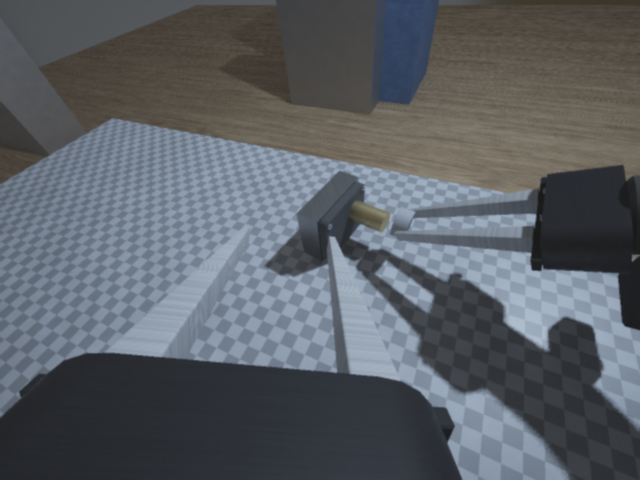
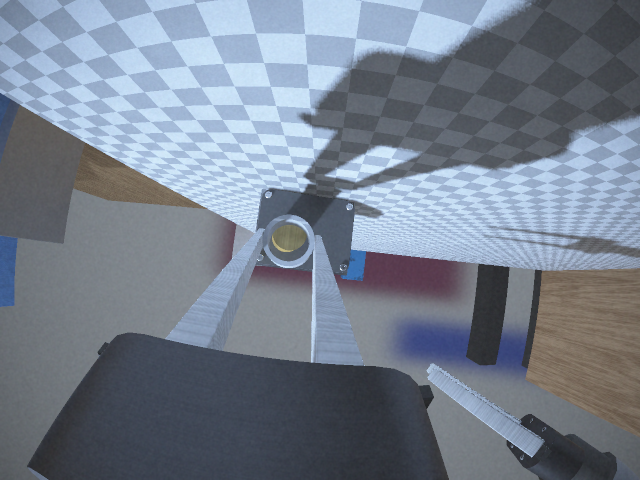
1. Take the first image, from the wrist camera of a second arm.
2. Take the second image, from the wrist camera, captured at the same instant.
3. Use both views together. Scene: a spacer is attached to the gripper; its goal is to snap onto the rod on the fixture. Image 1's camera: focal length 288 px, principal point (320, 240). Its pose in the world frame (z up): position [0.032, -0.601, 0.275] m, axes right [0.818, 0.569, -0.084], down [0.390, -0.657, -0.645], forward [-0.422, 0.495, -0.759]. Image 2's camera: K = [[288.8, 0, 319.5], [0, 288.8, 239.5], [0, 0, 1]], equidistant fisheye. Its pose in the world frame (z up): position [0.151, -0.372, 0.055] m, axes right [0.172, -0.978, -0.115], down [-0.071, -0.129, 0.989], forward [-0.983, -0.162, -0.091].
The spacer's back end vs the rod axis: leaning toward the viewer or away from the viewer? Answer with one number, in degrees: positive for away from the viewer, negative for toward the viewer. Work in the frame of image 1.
8
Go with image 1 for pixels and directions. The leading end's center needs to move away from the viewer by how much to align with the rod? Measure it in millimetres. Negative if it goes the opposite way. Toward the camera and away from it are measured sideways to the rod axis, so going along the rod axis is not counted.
6.2
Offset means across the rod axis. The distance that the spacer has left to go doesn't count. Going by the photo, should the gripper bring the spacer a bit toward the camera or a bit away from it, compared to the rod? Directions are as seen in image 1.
A bit away from the camera, 6.2 mm.
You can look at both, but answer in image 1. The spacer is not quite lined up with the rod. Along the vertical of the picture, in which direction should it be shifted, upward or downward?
Downward
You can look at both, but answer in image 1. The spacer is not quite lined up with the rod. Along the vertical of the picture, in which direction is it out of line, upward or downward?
Upward
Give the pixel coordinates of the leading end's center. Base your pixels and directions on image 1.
(395, 220)
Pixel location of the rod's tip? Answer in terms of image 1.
(385, 222)
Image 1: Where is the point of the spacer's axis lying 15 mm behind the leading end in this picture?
(408, 225)
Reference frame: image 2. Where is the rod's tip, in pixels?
(289, 232)
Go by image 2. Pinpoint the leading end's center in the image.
(289, 244)
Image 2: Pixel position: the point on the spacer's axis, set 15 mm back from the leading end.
(288, 240)
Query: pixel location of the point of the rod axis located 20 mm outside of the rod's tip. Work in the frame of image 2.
(291, 230)
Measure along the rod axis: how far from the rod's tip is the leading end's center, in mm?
11.2 mm
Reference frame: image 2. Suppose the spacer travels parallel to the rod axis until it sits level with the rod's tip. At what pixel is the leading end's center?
(288, 244)
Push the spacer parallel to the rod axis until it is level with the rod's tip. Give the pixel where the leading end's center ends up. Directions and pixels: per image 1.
(386, 217)
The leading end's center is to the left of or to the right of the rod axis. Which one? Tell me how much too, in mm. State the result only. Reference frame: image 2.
Left, 1.2 mm
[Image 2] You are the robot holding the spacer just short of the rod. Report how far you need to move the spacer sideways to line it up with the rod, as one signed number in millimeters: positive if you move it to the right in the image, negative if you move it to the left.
+1.2 mm
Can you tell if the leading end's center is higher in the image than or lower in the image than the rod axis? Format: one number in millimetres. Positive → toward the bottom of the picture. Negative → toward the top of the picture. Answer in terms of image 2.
8.5
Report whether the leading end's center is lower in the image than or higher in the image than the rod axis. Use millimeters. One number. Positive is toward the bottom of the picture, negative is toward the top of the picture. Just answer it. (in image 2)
8.5
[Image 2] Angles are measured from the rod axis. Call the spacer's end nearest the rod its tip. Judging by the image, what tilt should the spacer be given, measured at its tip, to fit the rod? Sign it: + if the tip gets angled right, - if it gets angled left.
-5°
